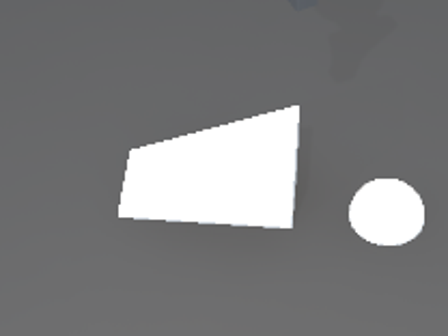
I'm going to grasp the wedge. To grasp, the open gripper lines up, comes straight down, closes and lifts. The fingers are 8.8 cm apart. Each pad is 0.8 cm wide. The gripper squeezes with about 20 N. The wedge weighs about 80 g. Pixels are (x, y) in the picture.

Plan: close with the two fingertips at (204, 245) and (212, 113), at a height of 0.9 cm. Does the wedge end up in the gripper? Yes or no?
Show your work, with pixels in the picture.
Way in: clear.
The fingers overlap it by 1.7 cm from their tips.
Width at the pads: 4.2 cm
Once gripped, the pads press on it head-on.
Weight: about 80 g
Center of mass: (233, 172), 1.3 cm horizontally from the middle of where it's gripped
The pads can hold that.
Answer: Yes
